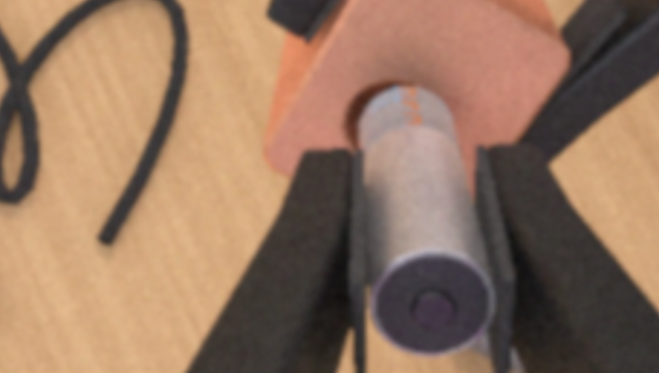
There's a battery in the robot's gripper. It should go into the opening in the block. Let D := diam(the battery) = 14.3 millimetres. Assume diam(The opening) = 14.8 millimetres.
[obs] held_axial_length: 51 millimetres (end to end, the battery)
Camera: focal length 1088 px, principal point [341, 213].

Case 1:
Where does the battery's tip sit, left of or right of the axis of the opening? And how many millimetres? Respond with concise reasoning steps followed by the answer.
Tip at [406, 129], opening at [392, 126]
Gap along the axis ≈ 6.2 mm
Pushed straight in, it lands at [405, 113]
Its miss has a component of 13.7 px right
Scale that way ≈ 6.34 px/mm
Offset = 13.7 / 6.34 = 2.2 mm
Answer: right, 2.2 mm
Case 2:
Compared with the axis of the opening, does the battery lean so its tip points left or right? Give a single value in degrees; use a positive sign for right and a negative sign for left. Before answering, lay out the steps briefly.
Tip at [406, 129]
50 mm back along its center line: [432, 306]
If it were straight, that would be at [419, 311]
The difference has a component of 13.4 px right
At about 8.97 px/mm, that's 13.4 / 8.97 = 1.5 mm
Its tail end leans asin(1.5 / 50) = 2° that way, so its tip points left
Answer: -2
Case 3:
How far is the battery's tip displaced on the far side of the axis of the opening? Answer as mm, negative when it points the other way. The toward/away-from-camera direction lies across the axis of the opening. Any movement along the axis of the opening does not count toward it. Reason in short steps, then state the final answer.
Tip at [406, 129], opening at [392, 126]
Gap along the axis ≈ 6.2 mm
Pushed straight in, it lands at [405, 113]
Its miss has a component of 12.0 px towards the camera
Scale that way ≈ 5.83 px/mm
Offset = 12.0 / 5.83 = 2.1 mm
Answer: -2.1
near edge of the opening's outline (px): [389, 83]
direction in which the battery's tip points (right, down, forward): [-0.01, -0.46, 0.89]
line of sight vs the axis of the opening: 24°
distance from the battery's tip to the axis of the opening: 3.0 mm
